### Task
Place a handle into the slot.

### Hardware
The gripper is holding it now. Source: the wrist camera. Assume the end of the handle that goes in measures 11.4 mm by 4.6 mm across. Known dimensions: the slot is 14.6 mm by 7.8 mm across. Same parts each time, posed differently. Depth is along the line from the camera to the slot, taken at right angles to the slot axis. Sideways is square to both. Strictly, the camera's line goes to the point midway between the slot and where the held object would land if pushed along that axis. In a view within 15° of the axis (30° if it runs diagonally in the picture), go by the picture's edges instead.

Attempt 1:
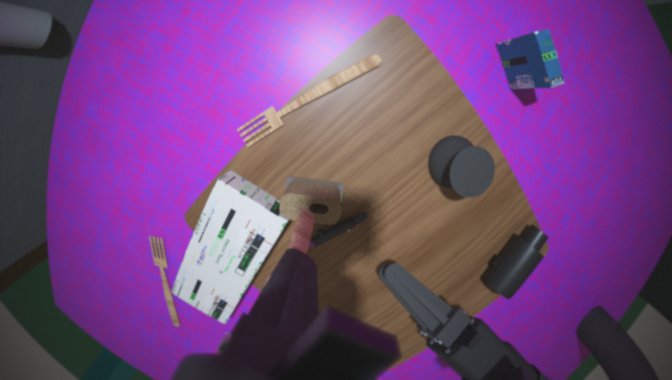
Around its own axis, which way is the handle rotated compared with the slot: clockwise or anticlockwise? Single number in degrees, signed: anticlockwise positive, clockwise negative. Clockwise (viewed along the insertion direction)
-29

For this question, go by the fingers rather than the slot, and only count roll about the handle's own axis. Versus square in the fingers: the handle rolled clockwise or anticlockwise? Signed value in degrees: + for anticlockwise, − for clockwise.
-4

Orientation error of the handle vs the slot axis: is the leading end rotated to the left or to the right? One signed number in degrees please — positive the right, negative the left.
1

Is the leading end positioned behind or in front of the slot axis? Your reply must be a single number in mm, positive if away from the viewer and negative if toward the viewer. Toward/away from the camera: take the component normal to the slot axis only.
4

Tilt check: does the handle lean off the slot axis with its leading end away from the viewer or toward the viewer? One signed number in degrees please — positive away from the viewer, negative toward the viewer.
3

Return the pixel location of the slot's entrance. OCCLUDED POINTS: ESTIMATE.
(318, 208)

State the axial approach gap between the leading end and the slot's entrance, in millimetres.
3

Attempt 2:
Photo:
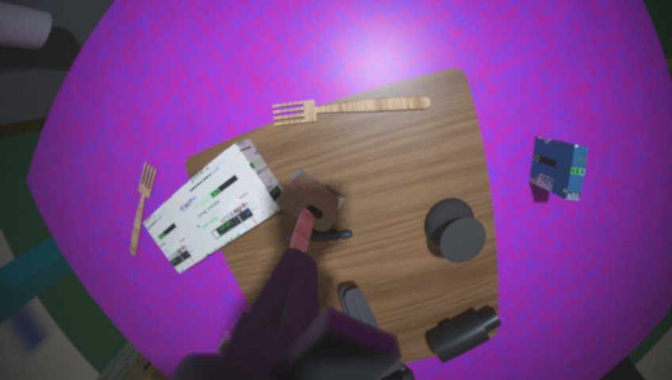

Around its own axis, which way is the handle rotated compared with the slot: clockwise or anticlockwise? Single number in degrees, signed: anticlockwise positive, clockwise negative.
-14

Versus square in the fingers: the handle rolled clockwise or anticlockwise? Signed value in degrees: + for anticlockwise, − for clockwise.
-14

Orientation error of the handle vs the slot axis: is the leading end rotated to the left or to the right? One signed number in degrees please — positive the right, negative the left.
-3

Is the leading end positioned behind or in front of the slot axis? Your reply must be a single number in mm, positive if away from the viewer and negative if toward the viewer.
0

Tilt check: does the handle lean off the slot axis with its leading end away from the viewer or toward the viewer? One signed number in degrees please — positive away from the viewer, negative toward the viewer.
3

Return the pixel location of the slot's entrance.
(314, 212)

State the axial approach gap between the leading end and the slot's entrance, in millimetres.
8
